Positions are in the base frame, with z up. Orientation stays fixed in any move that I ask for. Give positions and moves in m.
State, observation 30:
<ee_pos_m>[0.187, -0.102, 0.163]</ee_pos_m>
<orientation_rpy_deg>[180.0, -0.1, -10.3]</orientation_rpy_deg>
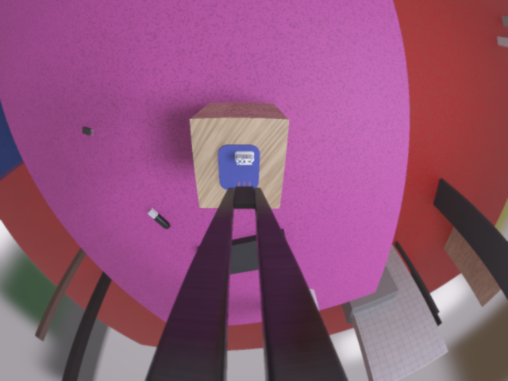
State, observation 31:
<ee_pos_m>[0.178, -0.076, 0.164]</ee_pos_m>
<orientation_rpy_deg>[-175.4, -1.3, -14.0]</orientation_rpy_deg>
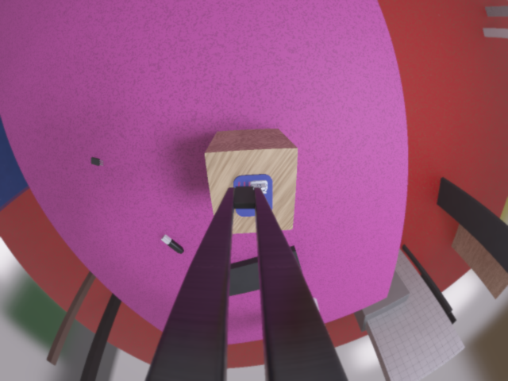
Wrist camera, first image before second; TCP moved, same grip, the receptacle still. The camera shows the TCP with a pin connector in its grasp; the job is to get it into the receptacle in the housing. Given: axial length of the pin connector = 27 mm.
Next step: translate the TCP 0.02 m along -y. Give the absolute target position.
[0.178, -0.096, 0.164]
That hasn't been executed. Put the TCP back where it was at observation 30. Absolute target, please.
[0.187, -0.102, 0.163]
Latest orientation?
[-175.4, -1.3, -14.0]
